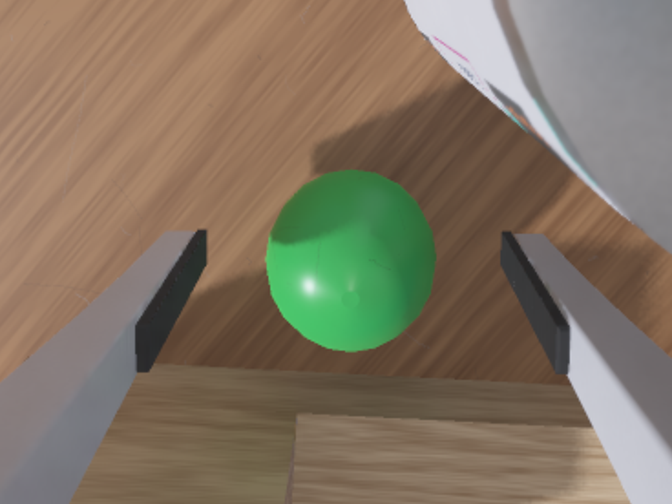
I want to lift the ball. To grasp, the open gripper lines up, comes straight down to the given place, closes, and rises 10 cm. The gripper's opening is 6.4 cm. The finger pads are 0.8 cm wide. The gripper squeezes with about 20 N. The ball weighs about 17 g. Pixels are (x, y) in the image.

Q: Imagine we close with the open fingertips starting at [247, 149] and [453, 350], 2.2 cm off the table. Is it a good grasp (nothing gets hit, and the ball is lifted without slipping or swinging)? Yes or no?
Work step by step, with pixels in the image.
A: Way in: clear.
The fingers overlap it by 1.5 cm from their tips.
Width at the pads: 3.6 cm
Once gripped, the pads press on it about 10° from head-on.
Weight: about 17 g
Center of mass: [351, 256], 0.2 cm horizontally from the middle of where it's gripped
The pads can hold that.
Answer: Yes
